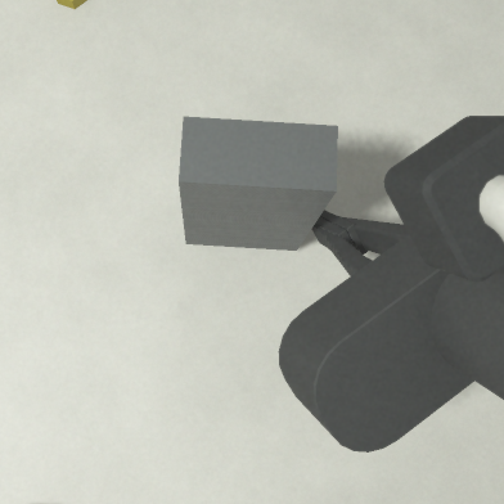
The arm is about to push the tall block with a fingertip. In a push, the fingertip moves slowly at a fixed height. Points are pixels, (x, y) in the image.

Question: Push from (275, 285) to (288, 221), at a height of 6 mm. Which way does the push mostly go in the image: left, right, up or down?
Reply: up

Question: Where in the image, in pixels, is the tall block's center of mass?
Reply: (249, 194)

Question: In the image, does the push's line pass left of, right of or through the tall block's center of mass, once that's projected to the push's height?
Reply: Right of it

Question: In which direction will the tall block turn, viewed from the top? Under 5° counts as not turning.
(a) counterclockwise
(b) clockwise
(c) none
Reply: a
